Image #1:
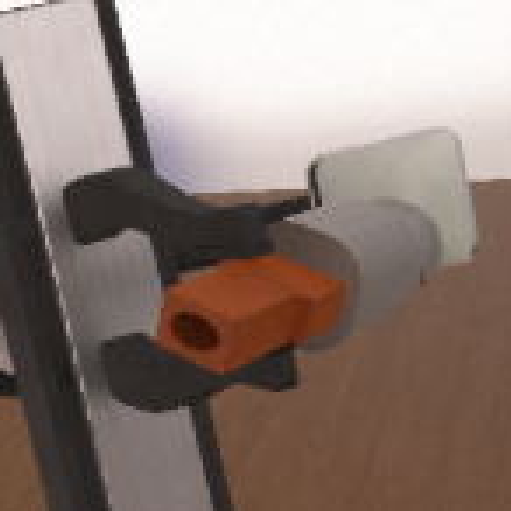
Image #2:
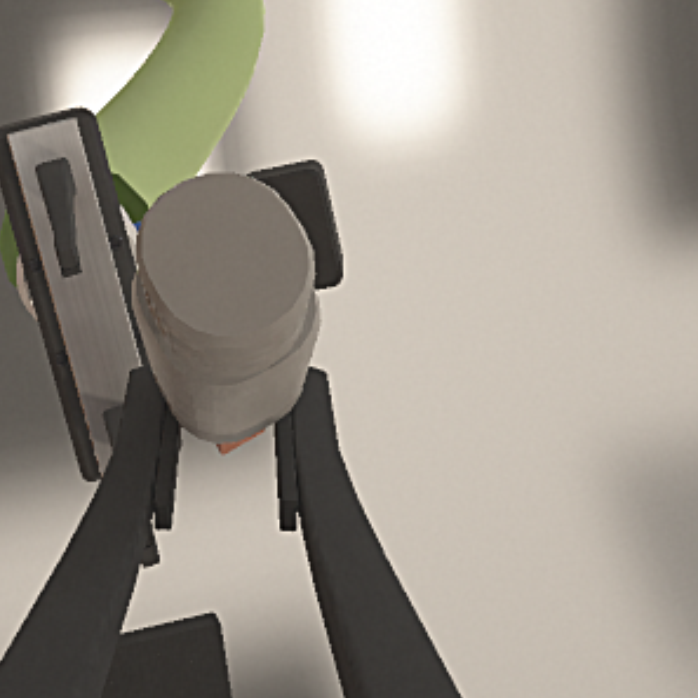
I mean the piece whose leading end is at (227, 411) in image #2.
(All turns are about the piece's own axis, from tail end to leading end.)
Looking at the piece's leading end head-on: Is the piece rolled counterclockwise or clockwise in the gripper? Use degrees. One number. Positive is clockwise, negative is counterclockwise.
30
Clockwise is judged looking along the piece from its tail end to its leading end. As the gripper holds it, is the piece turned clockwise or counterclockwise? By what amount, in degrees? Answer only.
30 deg counterclockwise
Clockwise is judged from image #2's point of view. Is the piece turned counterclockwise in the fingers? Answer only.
Yes
